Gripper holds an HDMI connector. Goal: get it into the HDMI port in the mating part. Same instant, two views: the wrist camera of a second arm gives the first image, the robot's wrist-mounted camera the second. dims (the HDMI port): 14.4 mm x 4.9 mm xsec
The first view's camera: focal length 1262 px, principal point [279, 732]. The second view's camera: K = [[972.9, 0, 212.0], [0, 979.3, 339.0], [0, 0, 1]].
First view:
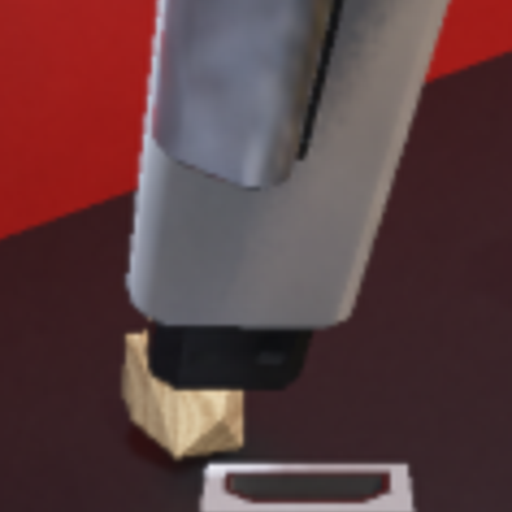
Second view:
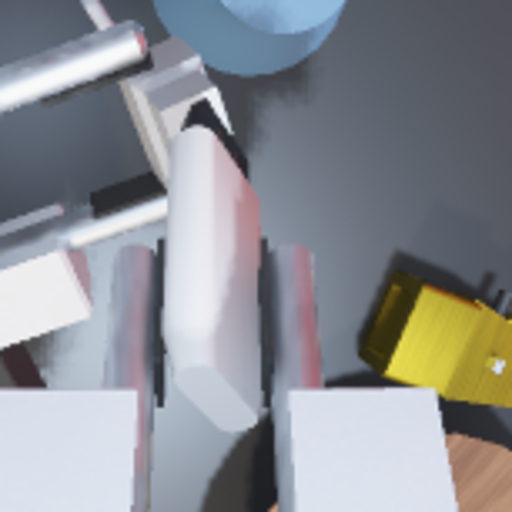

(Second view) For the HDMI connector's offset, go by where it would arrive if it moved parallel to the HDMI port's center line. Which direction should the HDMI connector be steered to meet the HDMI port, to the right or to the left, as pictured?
It should be steered to the right.
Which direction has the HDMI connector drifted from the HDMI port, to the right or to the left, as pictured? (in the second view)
It has drifted to the left.
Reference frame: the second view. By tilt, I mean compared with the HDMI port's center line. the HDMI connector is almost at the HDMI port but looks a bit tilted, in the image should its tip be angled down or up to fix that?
its tip should be angled down.
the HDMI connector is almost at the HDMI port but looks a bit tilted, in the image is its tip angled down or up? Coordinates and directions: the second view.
its tip is angled up.
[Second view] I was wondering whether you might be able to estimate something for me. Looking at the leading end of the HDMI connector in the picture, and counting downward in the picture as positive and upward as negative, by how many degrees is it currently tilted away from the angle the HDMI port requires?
-18°
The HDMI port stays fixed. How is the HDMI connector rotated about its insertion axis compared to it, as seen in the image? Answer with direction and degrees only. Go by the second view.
counterclockwise 14 degrees
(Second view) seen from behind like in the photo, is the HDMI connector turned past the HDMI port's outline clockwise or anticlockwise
anticlockwise
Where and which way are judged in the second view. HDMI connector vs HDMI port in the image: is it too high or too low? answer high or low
high
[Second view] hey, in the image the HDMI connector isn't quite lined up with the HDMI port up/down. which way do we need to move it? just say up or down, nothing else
down
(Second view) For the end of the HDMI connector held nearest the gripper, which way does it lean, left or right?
left
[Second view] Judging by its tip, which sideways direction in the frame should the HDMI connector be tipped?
Left
